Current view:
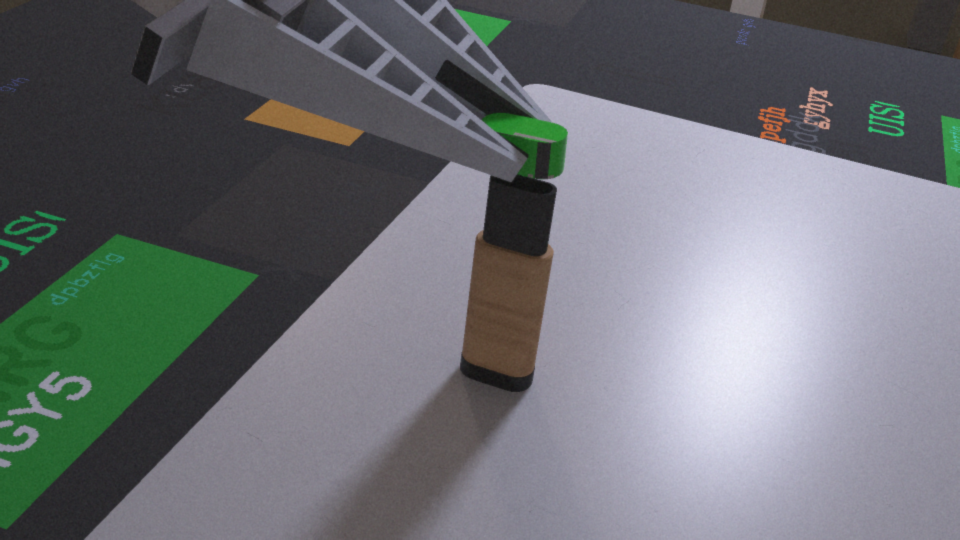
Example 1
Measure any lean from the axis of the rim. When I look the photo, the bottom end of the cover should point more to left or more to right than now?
left
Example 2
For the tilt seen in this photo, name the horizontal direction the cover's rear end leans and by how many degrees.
Left, 3°
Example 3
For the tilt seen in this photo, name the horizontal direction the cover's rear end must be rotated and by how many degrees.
Right, 3°
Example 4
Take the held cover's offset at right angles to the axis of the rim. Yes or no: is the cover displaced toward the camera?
No
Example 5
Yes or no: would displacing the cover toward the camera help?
Yes
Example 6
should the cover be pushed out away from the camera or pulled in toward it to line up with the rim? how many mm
pulled in toward the camera, 1.9 mm
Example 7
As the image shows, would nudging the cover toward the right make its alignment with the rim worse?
No
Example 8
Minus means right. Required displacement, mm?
-1.5 mm
